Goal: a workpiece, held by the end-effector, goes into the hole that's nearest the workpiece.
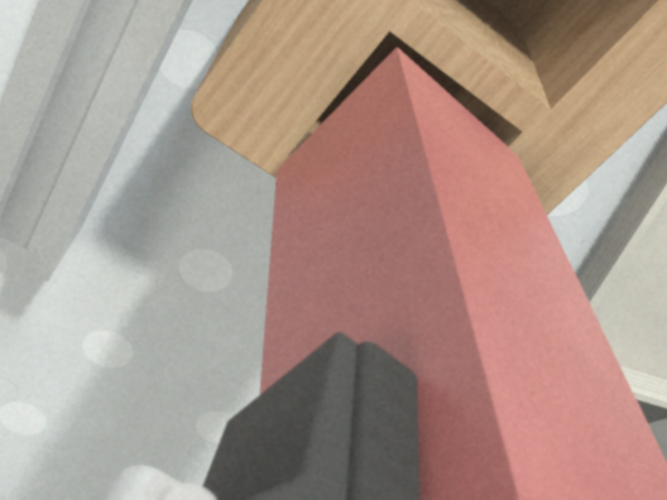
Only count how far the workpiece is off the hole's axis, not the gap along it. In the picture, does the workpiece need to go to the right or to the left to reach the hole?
It needs to go to the right.

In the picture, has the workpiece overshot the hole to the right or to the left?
It has overshot to the left.

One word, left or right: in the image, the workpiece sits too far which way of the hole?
left

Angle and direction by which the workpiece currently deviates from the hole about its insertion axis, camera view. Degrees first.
6° clockwise

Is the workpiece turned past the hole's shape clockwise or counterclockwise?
clockwise

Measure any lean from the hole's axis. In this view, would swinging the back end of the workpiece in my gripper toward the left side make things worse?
No
